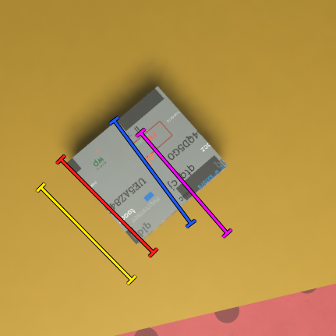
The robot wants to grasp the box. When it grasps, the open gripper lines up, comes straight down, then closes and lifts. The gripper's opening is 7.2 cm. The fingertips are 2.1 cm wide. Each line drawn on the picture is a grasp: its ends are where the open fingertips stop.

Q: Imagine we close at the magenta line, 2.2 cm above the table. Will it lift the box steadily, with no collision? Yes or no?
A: No
